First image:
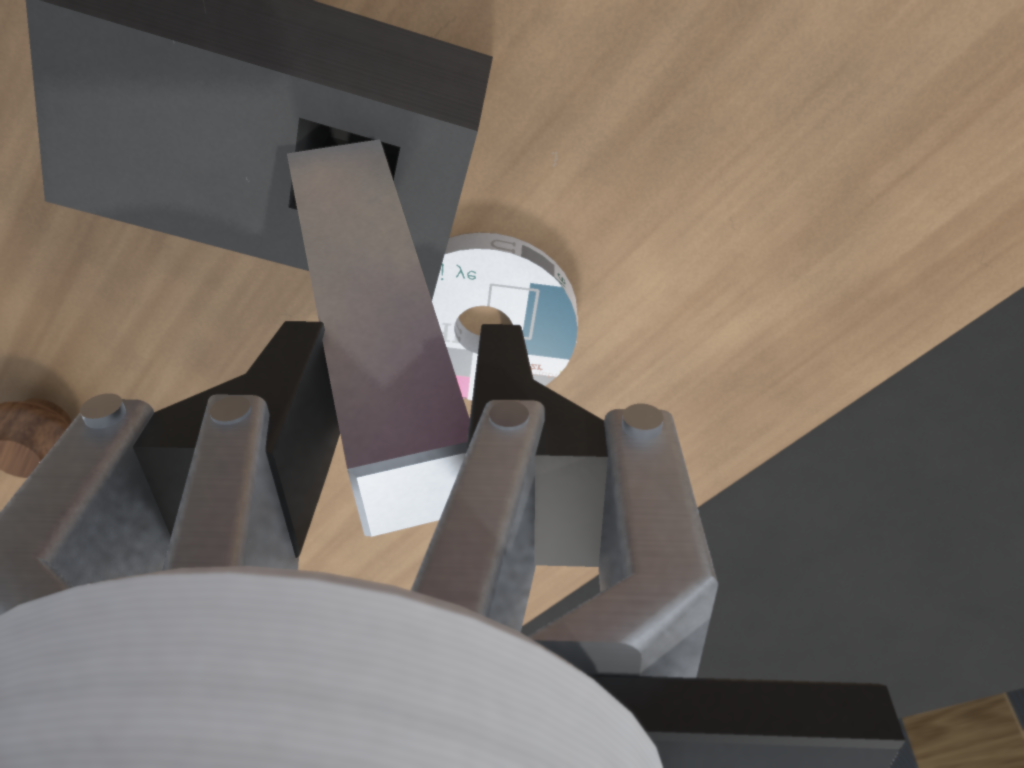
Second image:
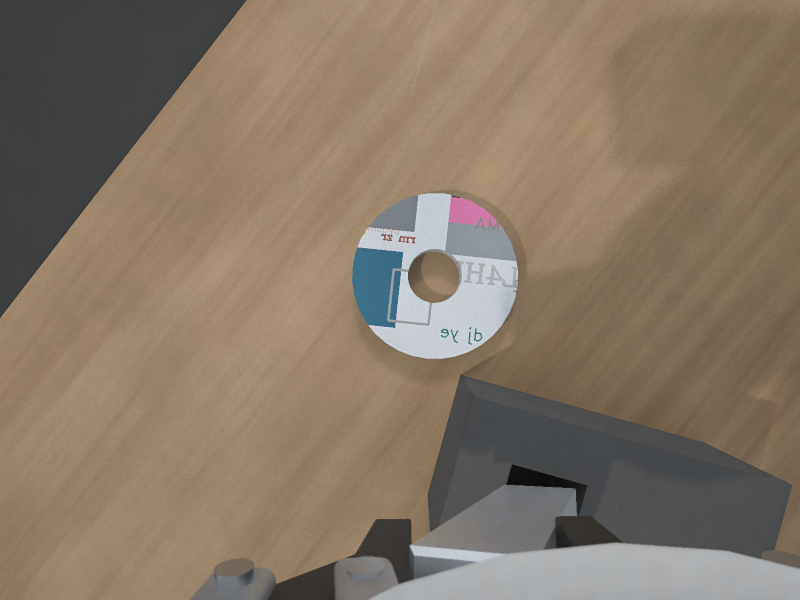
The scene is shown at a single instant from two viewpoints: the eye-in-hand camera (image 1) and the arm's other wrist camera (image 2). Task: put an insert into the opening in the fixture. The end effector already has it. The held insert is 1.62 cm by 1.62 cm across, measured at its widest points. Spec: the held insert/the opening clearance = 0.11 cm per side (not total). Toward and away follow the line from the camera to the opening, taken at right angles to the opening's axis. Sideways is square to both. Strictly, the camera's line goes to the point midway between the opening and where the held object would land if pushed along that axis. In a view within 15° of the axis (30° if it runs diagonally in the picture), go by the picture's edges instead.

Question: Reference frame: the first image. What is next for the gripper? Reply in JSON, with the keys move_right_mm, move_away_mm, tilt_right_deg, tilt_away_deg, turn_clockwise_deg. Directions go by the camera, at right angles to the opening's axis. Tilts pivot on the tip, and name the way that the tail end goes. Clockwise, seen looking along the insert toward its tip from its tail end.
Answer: {"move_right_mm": 0.1, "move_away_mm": 1.1, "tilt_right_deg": -22, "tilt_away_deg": 0, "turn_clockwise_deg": 17}
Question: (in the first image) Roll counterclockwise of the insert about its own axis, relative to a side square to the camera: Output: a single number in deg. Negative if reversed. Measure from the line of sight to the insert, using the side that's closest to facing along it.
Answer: -3.1
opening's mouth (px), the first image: (342, 178)
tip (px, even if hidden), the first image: (340, 182)
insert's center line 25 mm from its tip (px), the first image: (362, 271)
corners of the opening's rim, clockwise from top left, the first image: (299, 117), (400, 147), (382, 233), (288, 207)
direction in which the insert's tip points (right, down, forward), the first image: [-0.28, -0.74, 0.61]
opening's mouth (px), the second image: (539, 512)
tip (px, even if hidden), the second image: (540, 522)
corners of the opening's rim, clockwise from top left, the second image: (511, 464), (587, 485), (566, 560), (491, 539)
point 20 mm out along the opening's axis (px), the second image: (561, 548)
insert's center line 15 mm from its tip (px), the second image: (532, 535)
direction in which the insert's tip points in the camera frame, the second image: [0.35, 0.18, 0.92]
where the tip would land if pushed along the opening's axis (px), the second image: (537, 516)
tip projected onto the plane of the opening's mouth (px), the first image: (344, 173)
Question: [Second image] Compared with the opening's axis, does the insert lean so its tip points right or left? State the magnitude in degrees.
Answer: 10.9 degrees right
